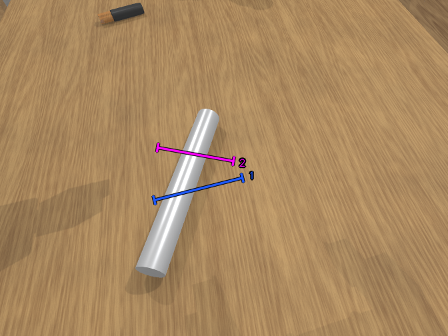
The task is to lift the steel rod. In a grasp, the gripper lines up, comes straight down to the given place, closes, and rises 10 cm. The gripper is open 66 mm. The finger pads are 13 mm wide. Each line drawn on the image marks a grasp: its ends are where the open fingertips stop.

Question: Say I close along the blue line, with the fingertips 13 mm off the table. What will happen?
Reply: It slips out of the fingers as they lift.
